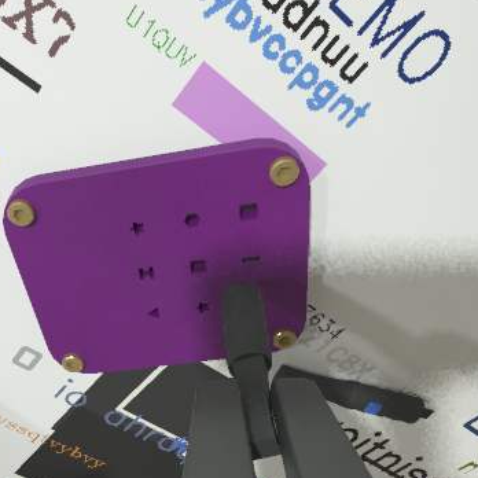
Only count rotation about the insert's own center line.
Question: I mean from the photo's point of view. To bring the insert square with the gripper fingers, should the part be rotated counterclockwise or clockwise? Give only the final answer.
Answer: Clockwise
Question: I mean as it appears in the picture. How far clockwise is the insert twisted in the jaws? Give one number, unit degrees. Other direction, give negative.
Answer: -23
